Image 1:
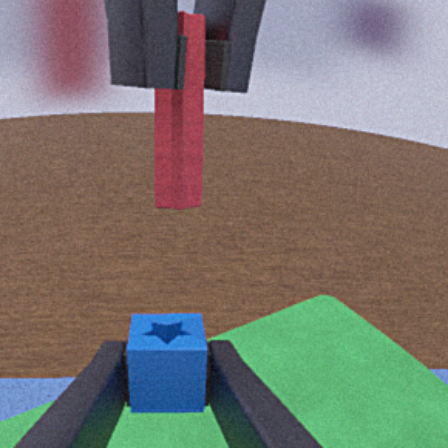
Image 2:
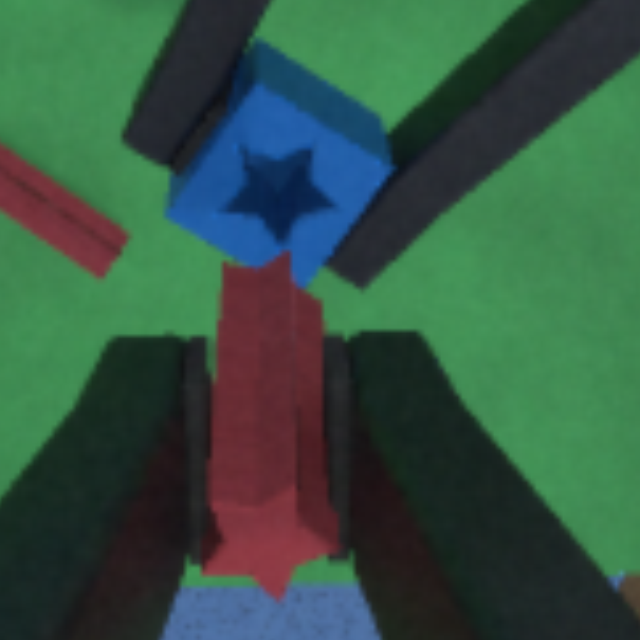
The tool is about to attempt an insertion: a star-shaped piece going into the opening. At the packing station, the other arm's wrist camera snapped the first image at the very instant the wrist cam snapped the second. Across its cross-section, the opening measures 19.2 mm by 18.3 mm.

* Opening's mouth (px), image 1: [166, 329]
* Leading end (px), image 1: [177, 206]
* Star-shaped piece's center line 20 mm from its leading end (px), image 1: [177, 145]
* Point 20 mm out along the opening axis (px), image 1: [166, 278]
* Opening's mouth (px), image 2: [278, 193]
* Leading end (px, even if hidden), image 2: [265, 295]
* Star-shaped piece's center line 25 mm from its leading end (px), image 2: [265, 378]
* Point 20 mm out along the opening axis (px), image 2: [280, 240]
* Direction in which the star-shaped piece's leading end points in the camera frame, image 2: [0.05, -0.47, 0.88]
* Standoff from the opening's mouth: 46 mm
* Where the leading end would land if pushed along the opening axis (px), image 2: [264, 177]
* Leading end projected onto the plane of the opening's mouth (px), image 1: [176, 331]
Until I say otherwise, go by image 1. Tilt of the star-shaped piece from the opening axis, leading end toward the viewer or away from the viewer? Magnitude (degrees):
0°
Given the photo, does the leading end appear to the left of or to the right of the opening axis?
Right
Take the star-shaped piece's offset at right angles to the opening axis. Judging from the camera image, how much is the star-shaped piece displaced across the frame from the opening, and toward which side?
4 mm toward the right
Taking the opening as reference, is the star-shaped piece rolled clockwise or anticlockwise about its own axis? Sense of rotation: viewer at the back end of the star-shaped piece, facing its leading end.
Anticlockwise
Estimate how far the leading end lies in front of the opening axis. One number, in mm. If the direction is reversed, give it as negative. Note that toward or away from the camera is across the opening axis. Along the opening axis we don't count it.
1
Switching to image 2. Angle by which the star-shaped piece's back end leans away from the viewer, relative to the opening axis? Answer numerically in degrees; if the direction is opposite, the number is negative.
-1
